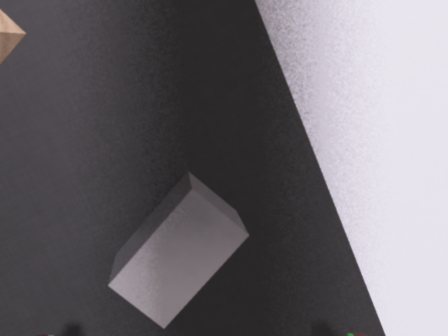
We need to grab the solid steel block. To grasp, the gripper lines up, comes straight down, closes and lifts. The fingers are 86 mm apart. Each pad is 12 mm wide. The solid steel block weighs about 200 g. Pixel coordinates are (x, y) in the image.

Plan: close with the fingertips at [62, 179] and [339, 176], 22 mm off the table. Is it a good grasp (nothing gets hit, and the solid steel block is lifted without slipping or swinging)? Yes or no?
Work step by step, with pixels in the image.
Way in: clear.
The fingers overlap it by 6 mm from their tips.
They meet a corner or a slope.
That's too steep for friction to hold.
Answer: No
